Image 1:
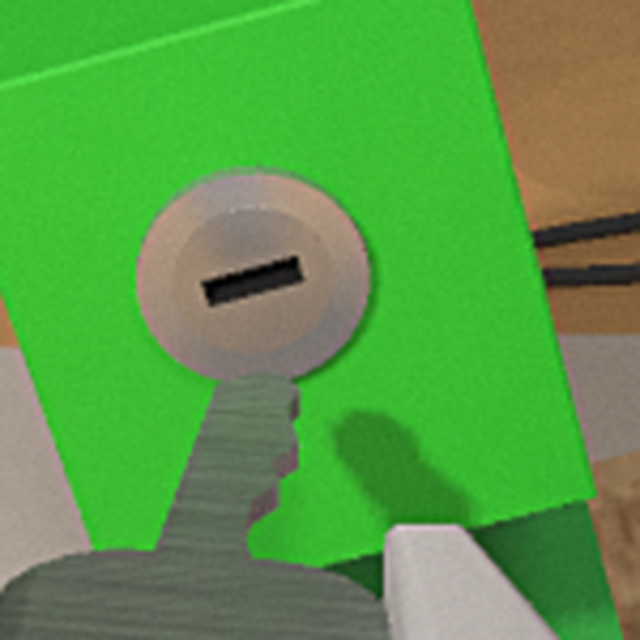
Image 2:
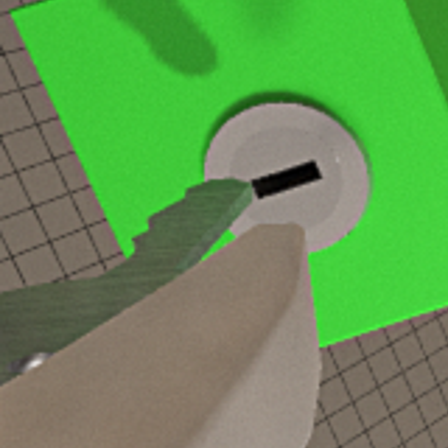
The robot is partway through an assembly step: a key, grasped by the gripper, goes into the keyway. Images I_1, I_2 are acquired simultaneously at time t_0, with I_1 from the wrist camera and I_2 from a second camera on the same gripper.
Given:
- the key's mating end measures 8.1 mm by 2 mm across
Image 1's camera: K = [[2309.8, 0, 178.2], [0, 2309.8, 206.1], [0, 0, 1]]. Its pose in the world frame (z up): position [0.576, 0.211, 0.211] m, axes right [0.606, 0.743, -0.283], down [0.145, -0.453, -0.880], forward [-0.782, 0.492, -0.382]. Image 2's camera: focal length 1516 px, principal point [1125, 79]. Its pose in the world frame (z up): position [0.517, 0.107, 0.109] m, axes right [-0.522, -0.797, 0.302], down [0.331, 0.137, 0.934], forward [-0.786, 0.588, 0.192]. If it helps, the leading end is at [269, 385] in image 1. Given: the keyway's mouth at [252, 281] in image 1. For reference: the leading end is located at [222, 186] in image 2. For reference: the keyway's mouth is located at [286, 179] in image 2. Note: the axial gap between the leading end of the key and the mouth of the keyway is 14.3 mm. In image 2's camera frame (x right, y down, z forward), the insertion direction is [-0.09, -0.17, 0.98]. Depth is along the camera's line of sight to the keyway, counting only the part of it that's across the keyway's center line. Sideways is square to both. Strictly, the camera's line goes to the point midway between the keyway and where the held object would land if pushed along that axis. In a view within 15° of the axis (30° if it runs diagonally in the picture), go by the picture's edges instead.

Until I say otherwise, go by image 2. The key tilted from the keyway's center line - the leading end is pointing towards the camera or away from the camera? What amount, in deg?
away, 6.7°

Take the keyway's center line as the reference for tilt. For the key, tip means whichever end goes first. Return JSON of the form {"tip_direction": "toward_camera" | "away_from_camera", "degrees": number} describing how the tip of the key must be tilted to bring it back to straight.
{"tip_direction": "toward_camera", "degrees": 6.7}

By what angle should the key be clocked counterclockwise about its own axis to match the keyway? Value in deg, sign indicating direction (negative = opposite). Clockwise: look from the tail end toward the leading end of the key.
16.4

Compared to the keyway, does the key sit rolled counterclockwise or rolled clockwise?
clockwise

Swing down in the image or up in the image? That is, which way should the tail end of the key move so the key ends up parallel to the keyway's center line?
up

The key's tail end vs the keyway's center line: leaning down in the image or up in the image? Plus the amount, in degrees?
down, 8.3°
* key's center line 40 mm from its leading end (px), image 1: [194, 620]
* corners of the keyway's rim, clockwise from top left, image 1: [200, 280], [297, 254], [305, 281], [209, 307]
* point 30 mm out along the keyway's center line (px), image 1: [266, 451]
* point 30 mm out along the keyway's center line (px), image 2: [165, 243]
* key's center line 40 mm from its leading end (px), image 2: [99, 314]
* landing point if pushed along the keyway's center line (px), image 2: [276, 160]
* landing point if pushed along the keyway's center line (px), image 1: [263, 308]
